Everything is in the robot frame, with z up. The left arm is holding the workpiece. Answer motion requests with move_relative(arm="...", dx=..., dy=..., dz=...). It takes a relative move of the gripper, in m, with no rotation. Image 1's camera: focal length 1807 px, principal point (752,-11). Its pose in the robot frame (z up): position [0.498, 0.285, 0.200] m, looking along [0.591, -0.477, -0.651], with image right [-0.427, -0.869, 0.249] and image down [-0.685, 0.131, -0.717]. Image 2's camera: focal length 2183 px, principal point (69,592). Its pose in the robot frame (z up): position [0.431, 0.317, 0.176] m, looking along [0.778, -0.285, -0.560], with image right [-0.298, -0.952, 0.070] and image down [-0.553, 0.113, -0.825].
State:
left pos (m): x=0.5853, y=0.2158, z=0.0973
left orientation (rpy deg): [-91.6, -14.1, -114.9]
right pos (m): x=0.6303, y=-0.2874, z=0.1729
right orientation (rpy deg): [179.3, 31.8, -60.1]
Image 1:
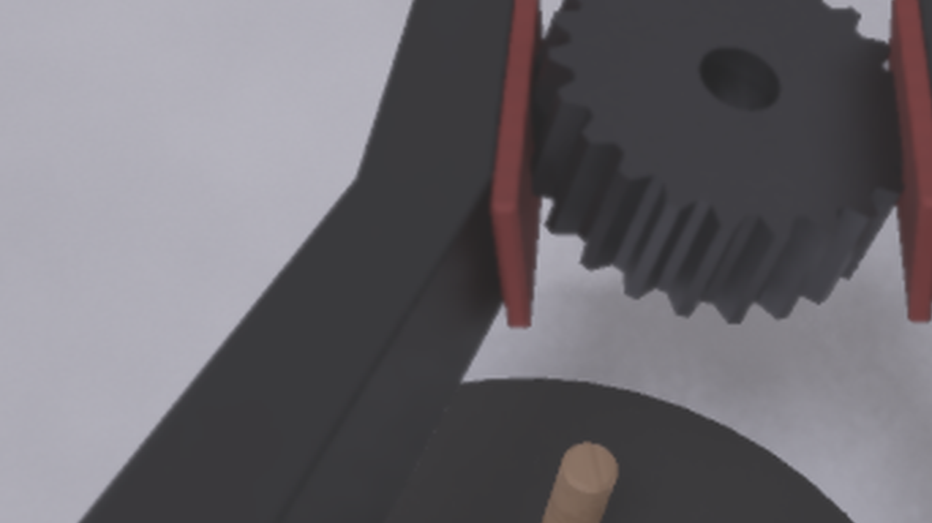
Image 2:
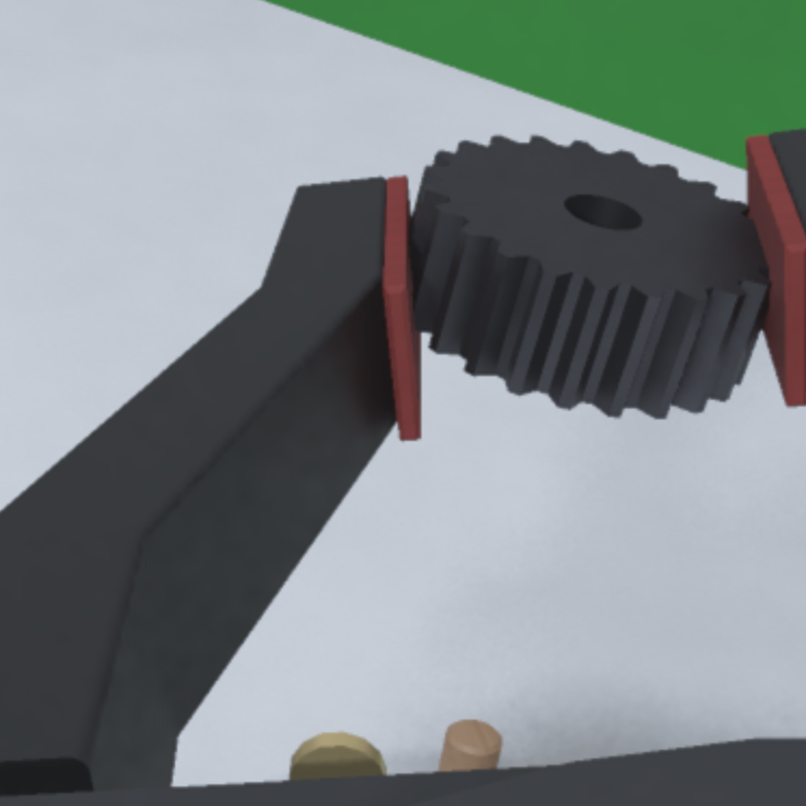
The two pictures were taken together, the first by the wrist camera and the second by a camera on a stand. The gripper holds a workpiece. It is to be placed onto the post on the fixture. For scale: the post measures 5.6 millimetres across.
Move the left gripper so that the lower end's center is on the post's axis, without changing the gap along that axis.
move_relative(arm="left", dx=0.0001, dy=0.0002, dz=0.0000)
